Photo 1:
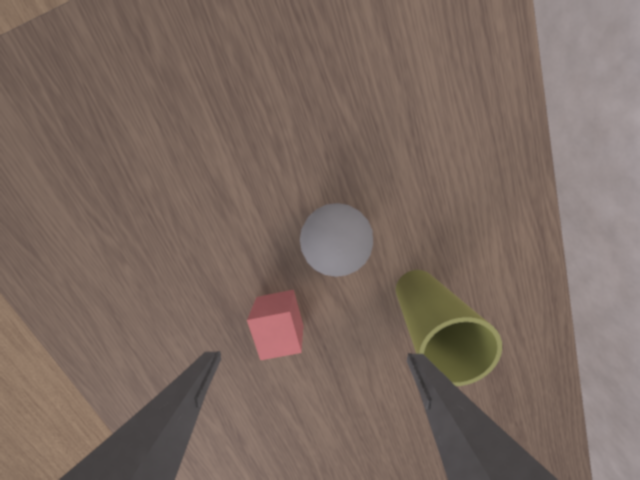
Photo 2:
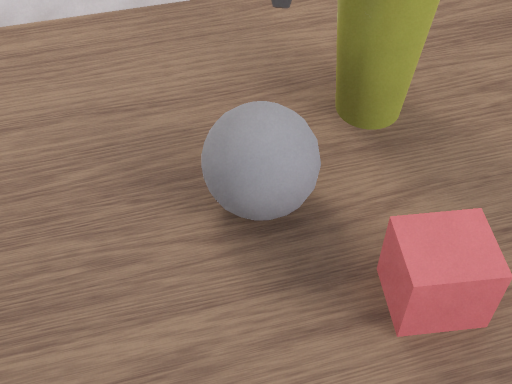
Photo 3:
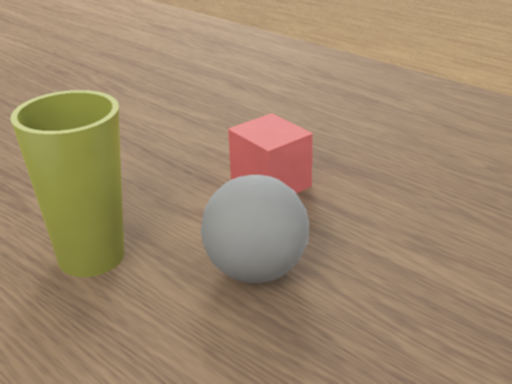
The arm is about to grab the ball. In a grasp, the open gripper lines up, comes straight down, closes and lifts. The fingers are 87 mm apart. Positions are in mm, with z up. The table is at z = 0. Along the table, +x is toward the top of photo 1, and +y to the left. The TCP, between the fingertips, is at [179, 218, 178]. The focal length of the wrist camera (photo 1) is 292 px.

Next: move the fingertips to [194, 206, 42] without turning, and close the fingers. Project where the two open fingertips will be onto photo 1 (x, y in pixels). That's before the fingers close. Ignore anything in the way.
[281, 237] and [378, 238]

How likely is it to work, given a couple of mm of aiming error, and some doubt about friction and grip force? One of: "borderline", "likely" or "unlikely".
likely

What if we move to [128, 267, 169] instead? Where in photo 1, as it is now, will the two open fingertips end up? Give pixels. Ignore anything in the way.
[145, 421] and [304, 422]

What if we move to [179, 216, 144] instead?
[244, 314] and [394, 316]
